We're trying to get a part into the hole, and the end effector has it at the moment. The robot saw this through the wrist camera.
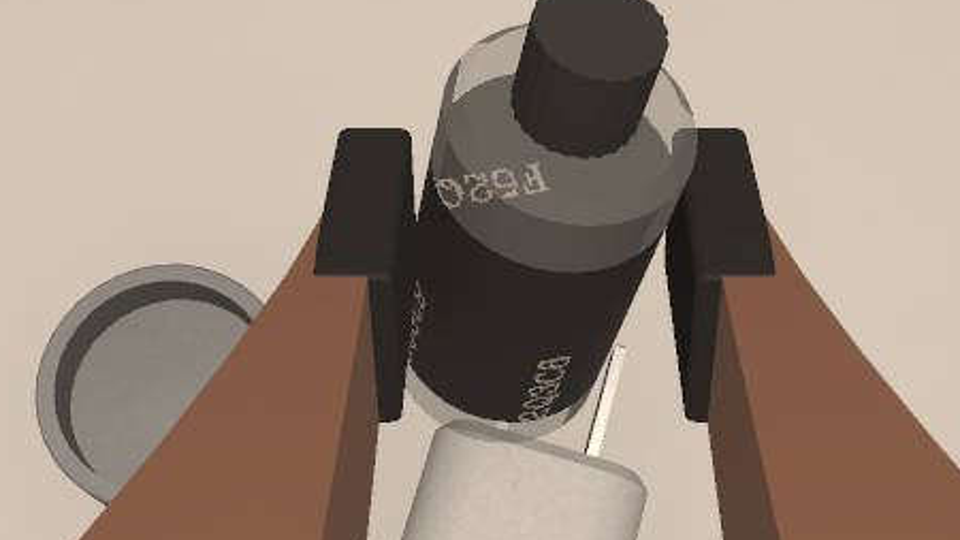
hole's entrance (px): (163, 383)
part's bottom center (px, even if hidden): (494, 356)
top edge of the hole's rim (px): (173, 280)
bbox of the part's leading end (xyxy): [407, 282, 579, 435]
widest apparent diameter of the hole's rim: 223 px
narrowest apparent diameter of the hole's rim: 205 px
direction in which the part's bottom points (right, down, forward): [-0.18, 0.59, 0.79]
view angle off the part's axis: 31.0 degrees
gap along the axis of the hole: 5.8 mm
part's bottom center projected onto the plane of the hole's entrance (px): (491, 366)

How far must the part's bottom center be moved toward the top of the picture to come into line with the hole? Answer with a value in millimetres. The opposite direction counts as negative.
-3.1

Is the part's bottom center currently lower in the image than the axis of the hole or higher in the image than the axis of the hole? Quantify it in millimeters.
higher, 3.1 mm

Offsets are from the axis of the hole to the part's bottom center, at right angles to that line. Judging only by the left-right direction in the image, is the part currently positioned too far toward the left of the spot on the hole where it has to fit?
No

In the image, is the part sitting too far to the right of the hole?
Yes

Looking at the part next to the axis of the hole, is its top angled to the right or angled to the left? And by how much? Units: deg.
right, 6.2 degrees

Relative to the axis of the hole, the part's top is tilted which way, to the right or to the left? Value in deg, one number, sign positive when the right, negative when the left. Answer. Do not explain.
+6.2

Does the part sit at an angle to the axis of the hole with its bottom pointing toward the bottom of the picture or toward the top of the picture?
down

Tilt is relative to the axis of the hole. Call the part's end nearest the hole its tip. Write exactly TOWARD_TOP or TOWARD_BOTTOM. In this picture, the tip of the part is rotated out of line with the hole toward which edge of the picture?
TOWARD_BOTTOM
